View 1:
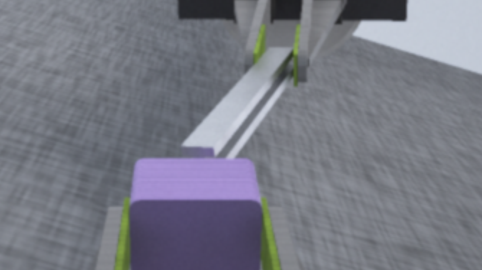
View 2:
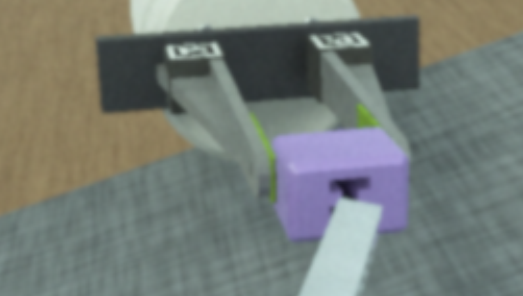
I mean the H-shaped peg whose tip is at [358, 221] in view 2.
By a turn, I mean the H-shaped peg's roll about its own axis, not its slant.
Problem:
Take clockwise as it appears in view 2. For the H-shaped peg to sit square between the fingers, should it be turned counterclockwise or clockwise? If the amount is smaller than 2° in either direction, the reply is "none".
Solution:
counterclockwise
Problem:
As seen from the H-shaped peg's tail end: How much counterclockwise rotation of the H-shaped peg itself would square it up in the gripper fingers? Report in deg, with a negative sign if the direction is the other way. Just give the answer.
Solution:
6
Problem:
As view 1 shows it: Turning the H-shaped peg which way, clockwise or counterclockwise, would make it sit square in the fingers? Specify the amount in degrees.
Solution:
6° clockwise
